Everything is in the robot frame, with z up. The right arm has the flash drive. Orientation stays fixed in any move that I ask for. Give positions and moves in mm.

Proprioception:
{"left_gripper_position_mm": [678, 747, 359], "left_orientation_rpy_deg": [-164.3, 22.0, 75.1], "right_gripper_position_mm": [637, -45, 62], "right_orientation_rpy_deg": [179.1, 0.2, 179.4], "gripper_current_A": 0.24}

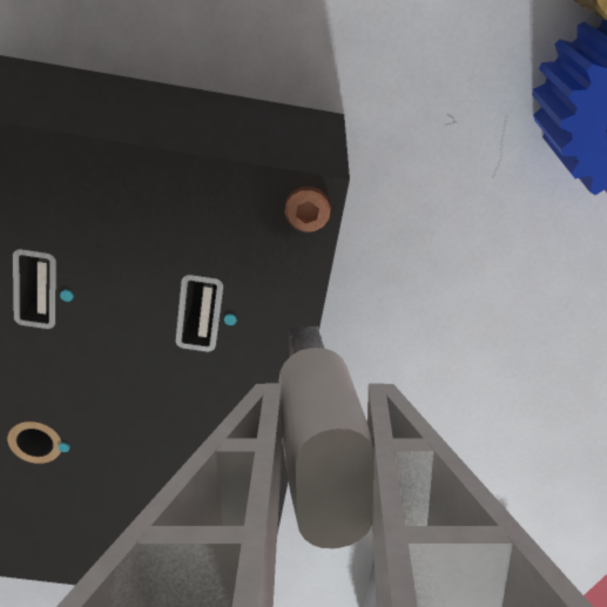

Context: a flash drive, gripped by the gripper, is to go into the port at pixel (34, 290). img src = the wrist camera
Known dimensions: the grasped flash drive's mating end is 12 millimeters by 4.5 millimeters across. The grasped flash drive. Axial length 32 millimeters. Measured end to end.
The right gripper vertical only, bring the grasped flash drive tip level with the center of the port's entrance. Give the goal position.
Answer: [637, -45, 51]
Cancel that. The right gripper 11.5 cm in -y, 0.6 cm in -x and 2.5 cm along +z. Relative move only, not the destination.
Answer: [-6, -115, 25]
